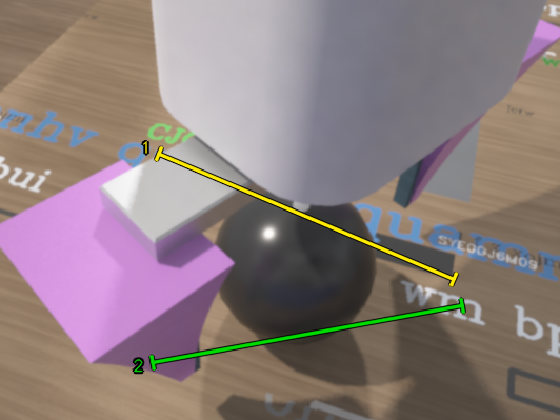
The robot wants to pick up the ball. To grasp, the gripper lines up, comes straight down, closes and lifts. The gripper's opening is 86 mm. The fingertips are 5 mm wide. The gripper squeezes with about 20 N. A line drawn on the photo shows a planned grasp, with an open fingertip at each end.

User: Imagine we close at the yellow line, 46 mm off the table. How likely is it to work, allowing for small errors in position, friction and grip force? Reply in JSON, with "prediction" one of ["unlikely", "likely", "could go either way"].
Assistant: {"prediction": "unlikely"}
